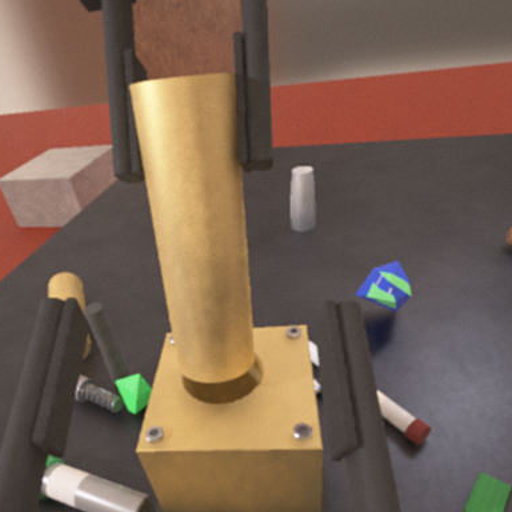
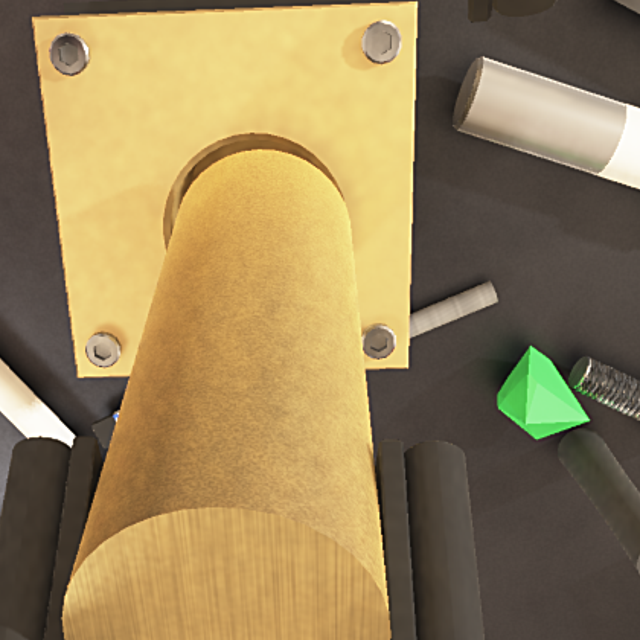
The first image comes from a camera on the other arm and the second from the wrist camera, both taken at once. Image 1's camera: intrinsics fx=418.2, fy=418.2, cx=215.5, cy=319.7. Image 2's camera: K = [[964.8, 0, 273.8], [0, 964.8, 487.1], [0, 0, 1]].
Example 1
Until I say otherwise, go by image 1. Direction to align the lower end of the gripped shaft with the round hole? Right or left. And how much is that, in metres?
Right, 0.0014 m
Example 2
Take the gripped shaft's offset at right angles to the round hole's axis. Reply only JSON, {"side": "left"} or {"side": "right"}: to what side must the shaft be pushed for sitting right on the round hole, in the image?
{"side": "right"}
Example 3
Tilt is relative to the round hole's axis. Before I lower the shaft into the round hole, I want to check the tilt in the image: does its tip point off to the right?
No
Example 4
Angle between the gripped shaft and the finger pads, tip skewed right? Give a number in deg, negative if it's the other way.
-1
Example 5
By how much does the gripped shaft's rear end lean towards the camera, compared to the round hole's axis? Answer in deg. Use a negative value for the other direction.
-11
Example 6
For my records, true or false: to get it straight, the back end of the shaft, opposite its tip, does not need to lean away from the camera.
True
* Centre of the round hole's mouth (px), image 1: (222, 372)
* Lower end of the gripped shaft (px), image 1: (216, 359)
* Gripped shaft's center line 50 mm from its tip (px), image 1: (200, 225)
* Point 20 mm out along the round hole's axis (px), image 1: (214, 332)
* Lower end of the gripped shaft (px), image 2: (263, 238)
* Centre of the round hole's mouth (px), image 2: (255, 231)
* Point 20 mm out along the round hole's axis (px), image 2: (252, 255)
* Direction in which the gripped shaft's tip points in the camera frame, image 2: [0.03, -0.59, 0.81]
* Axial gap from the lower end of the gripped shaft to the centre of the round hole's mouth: 0.0069 m
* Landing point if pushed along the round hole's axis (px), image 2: (264, 230)
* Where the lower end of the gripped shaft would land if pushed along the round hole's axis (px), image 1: (218, 372)
